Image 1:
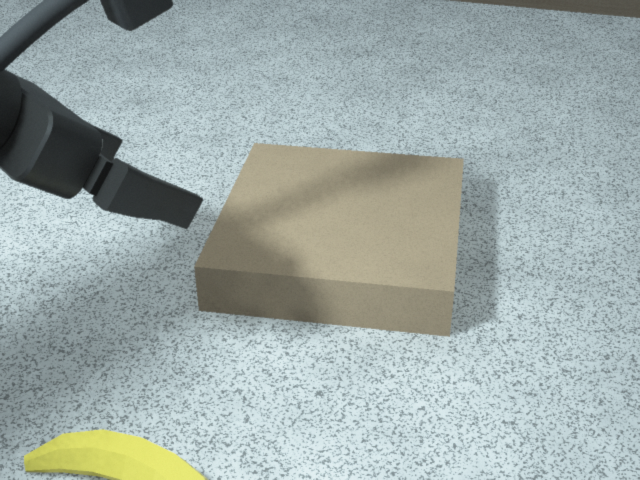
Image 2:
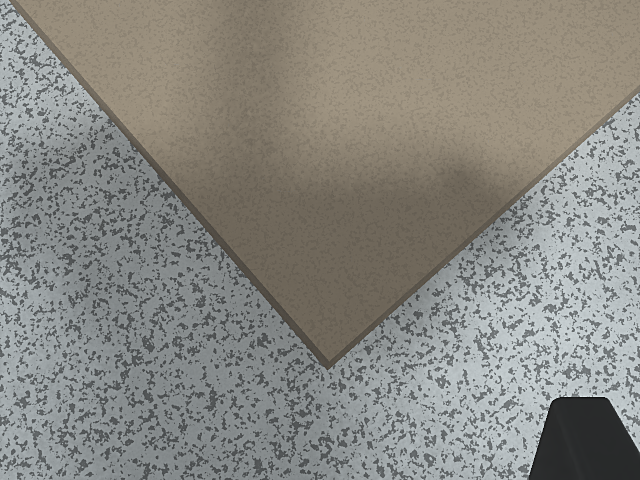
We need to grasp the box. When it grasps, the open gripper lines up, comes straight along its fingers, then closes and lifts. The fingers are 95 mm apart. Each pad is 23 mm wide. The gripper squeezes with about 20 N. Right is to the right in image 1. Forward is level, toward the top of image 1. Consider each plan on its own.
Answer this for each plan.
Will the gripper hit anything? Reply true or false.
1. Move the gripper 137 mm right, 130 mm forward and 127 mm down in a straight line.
true
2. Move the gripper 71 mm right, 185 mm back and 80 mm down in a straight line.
false
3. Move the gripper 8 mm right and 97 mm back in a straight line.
false
